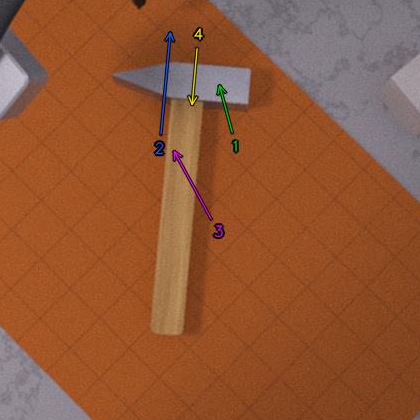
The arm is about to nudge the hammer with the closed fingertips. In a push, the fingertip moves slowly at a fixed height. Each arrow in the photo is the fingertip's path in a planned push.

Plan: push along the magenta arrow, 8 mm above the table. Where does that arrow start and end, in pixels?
From (211, 219) to (174, 151)

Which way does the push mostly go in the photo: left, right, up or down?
up

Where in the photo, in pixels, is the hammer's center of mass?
(191, 99)

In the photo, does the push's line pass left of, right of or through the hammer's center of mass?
Left of it

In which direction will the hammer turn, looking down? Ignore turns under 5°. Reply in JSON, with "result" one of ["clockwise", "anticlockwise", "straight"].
{"result": "clockwise"}
